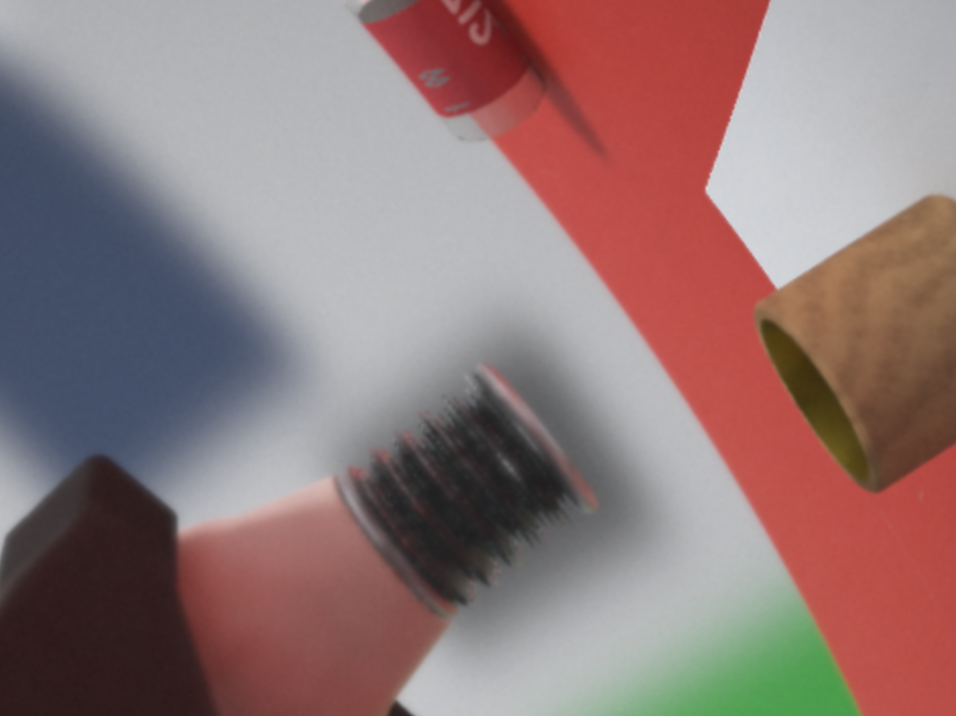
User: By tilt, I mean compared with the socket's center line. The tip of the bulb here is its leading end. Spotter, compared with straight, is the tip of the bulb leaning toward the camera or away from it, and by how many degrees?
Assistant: Away from the camera, 5.0°

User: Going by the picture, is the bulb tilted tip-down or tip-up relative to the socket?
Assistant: tip-up

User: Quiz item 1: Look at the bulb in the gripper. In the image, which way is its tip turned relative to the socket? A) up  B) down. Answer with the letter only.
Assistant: A

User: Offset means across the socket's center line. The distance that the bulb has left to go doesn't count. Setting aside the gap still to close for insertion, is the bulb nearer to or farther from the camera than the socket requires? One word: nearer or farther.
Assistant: nearer

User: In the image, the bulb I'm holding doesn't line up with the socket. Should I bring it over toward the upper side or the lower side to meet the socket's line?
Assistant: lower

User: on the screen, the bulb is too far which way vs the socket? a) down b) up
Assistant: b

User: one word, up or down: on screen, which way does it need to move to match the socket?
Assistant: down
